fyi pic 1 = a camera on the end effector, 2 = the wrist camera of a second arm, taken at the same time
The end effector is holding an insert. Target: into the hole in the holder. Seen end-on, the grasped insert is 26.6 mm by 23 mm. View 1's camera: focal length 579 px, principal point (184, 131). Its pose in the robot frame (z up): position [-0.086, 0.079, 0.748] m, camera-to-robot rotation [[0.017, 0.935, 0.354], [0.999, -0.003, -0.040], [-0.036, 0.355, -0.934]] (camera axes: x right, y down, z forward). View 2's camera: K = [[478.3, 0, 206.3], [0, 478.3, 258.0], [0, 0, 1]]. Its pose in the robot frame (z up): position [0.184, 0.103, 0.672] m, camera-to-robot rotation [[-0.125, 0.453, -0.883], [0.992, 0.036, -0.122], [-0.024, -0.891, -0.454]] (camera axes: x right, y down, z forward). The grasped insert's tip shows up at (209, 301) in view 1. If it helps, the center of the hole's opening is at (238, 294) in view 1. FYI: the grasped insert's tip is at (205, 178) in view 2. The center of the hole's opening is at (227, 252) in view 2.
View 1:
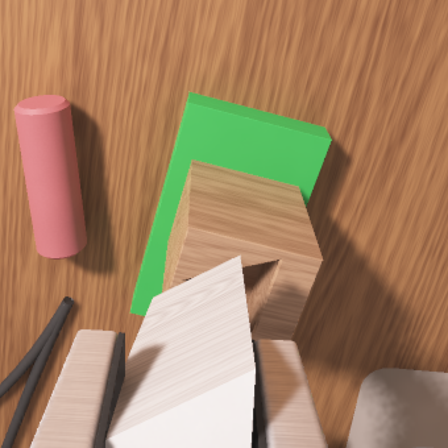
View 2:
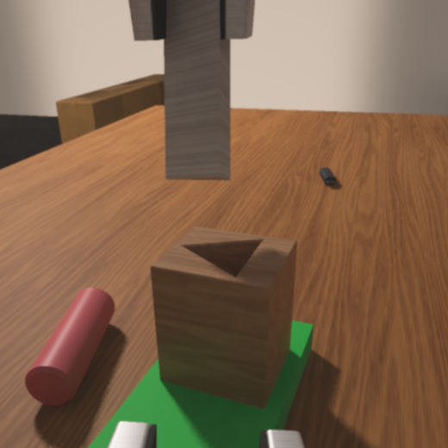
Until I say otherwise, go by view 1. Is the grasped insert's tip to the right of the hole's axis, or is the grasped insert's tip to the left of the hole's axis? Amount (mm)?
left, 8.6 mm
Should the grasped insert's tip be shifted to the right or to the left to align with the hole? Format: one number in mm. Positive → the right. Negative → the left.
+8.6
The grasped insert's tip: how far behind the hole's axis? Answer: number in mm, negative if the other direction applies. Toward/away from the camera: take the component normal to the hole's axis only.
-15.0
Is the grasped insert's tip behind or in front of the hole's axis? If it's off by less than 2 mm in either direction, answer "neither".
in front
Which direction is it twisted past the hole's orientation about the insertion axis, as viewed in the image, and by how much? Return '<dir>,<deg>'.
counterclockwise,12.5
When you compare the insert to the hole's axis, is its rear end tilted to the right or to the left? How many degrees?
left, 0.6 deg
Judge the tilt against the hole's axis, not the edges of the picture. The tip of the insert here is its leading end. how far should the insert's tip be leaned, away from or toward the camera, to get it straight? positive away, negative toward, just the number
-20.7°
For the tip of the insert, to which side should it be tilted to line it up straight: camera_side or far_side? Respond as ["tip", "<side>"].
["tip", "camera_side"]
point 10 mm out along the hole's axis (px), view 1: (240, 314)
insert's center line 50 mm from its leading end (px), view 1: (202, 381)
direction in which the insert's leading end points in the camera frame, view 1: [0.07, 0.00, 1.00]
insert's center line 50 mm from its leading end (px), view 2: (204, 39)
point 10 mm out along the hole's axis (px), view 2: (226, 227)
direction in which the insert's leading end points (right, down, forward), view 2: [0.01, 0.99, 0.11]
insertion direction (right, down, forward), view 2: [0.02, 0.89, 0.45]
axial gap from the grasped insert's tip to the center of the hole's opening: 23.3 mm
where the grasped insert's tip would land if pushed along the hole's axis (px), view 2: (206, 235)
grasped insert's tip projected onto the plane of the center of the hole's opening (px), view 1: (208, 254)
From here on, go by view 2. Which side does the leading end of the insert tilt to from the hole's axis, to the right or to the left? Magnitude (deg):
left, 0.7 deg
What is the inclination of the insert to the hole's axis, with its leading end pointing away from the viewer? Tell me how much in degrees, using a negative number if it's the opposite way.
-20.7
